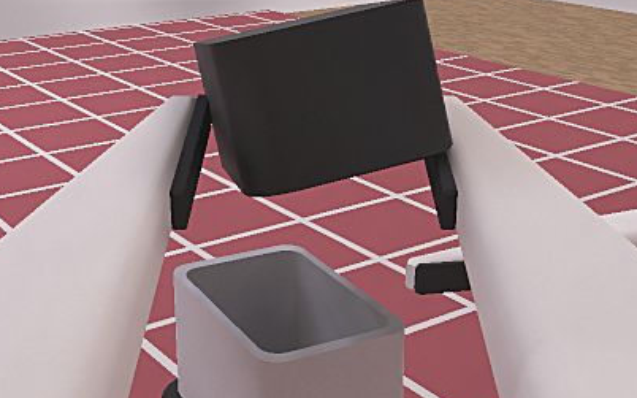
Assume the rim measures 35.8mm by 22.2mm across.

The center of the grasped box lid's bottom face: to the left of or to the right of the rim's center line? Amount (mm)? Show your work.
Lower end at (327, 157), rim at (282, 296)
Gap along the axis ≈ 19.3 mm
Pushed straight on, it lands at (327, 279)
Its miss has a component of 45.5 px to the right
Scale that way ≈ 6.75 px/mm
Offset = 45.5 / 6.75 = 6.7 mm
Answer: 6.7 mm right
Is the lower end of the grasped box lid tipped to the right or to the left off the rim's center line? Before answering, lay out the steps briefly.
Lower end at (327, 157)
20 mm back along its center line: (297, 22)
If it were straight, that would be at (327, 21)
The difference has a component of 29.6 px to the left
At about 7.04 px/mm, that's 29.6 / 7.04 = 4.2 mm
Its rear end leans asin(4.2 / 20) = 12° that way, so its lower end points to the right
Answer: Right
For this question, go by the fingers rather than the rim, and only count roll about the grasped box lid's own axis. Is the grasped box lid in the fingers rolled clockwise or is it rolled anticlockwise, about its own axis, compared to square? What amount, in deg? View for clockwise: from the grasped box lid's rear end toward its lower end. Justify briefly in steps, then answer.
Across its lower end, its midline runs from (232, 181) to (420, 134)
Square in the fingers, that would run from (231, 178) to (423, 136)
So it's rolled about 11° anticlockwise
Answer: 11° anticlockwise
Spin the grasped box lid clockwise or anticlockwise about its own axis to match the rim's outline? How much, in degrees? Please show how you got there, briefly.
Across its lower end, its midline runs from (232, 181) to (420, 134)
Matched to the rim, that would run from (239, 184) to (409, 132)
So it's rolled about 16° clockwise
Answer: 16° anticlockwise
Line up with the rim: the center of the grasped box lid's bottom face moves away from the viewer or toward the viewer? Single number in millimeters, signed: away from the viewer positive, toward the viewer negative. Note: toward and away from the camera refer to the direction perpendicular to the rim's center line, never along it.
-5.6
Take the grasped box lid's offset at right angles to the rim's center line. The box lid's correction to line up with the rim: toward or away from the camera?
Toward
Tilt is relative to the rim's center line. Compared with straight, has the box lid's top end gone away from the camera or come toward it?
Away
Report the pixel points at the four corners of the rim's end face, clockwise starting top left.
(167, 267), (294, 242), (414, 328), (266, 367)
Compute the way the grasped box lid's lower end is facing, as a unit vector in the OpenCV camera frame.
[0.22, 0.97, 0.12]
